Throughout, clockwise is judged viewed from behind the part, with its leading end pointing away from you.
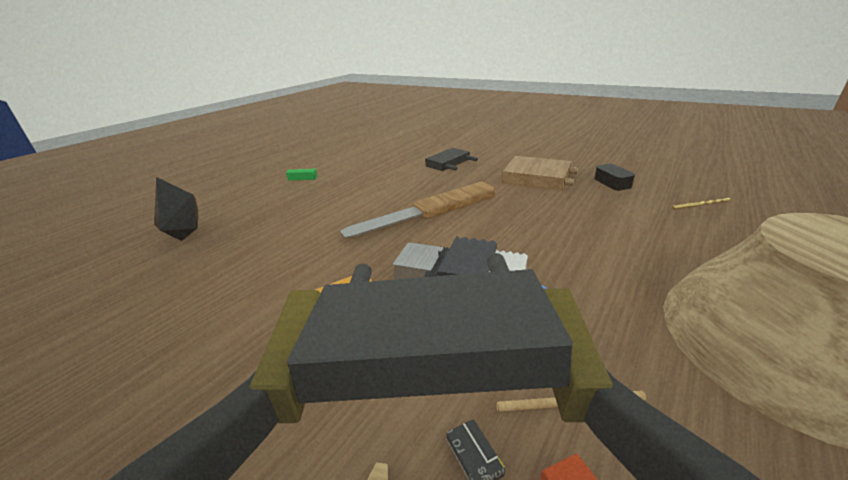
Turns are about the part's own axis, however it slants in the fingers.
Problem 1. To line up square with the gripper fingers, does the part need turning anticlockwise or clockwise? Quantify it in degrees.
4° clockwise
